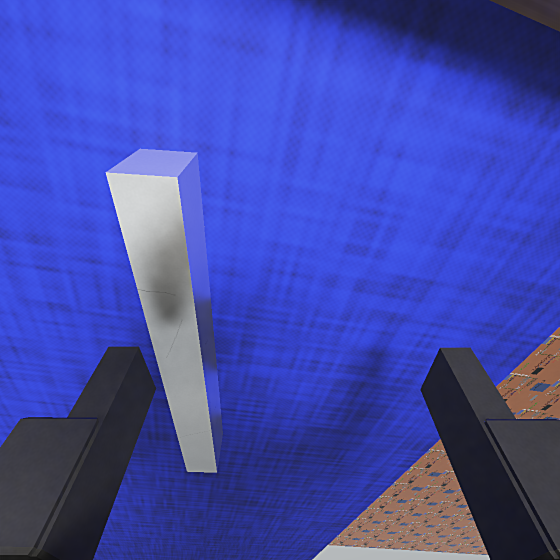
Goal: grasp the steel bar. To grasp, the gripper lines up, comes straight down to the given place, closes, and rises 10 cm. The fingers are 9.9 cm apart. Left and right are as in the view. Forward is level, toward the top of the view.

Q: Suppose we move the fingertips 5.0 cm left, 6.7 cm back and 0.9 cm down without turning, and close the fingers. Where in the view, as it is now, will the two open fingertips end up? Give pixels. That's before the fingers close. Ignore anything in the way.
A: (91, 434) and (285, 435)

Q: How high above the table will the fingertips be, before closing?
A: 3.3 cm

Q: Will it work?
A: No.

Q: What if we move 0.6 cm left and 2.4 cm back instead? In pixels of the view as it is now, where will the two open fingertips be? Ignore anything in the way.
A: (148, 404) and (395, 405)

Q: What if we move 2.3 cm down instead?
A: (168, 320) and (406, 321)
